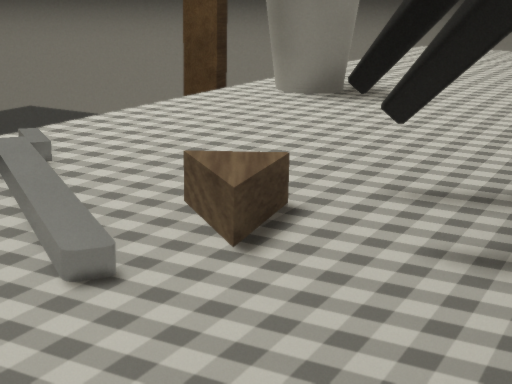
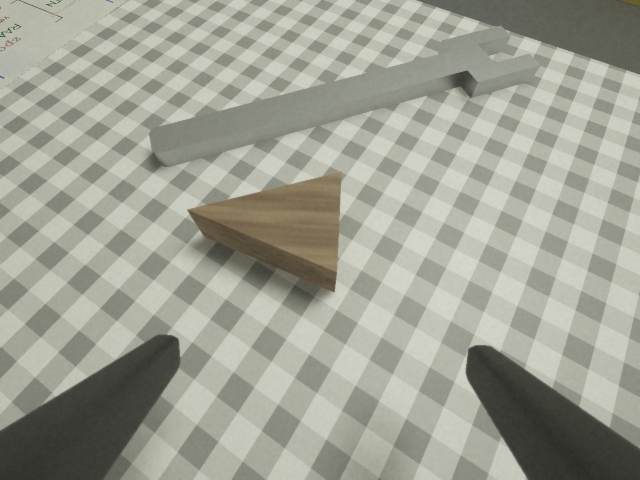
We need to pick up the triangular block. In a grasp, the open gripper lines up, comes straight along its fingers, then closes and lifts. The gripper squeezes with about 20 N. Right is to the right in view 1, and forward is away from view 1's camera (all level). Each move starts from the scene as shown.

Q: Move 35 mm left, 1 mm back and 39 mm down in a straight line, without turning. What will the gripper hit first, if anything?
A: Nothing

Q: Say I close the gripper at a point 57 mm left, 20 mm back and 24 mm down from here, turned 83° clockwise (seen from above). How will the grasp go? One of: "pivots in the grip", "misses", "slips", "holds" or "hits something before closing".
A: slips

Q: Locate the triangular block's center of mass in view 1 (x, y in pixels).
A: (235, 188)

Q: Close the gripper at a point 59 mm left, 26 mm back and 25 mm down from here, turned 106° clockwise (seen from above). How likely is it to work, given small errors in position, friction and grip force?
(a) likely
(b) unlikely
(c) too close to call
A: c

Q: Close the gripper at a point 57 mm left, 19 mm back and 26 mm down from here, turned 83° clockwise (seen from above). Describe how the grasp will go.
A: It slips out of the fingers as they lift.

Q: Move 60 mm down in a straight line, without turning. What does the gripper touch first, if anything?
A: The table

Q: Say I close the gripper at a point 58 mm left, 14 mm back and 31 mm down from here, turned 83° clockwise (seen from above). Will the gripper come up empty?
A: No

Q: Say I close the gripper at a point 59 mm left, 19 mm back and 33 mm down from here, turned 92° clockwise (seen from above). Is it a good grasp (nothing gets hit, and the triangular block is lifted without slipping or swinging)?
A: Yes

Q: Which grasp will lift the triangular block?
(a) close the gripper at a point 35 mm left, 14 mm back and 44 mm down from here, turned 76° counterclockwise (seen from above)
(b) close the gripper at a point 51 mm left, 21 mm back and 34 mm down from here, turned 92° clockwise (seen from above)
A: (b)

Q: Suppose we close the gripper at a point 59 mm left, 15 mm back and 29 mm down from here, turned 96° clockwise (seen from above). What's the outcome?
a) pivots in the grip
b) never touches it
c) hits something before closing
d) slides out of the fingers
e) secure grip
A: e
